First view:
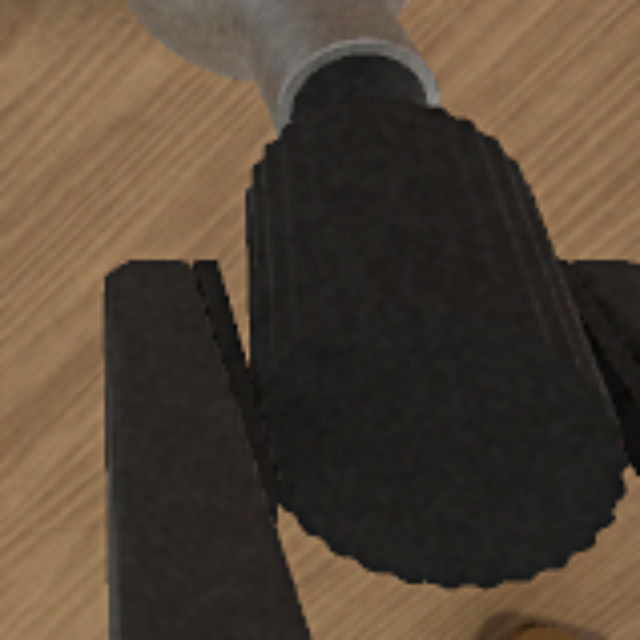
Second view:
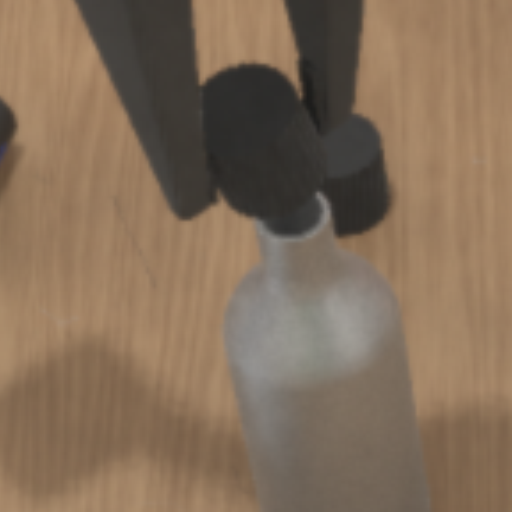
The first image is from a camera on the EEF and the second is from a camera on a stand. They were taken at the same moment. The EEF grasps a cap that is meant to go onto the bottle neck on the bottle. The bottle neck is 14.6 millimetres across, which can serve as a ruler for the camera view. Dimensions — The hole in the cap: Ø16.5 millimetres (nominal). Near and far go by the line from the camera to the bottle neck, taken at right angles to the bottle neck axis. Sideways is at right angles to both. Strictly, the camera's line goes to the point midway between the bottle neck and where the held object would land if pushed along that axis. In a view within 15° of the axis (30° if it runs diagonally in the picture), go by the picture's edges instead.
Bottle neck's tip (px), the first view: [359, 113]
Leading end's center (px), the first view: [387, 216]
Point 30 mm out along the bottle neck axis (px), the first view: [519, 413]
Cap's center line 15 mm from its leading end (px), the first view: [419, 378]
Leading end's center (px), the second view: [273, 172]
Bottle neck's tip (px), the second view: [291, 212]
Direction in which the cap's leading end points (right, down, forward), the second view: [0.19, 0.53, 0.83]
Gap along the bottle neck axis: 12.8 mm
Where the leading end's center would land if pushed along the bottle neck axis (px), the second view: [282, 218]
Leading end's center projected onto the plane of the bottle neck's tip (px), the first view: [335, 112]

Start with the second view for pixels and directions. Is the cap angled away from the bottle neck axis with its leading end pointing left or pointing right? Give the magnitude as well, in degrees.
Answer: 10.6 degrees right

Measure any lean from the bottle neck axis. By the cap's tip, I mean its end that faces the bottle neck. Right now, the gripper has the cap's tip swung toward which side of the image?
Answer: Right

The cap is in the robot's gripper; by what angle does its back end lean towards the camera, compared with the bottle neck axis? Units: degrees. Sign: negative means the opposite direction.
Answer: 6.1

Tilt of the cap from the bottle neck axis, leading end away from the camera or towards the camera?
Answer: Away
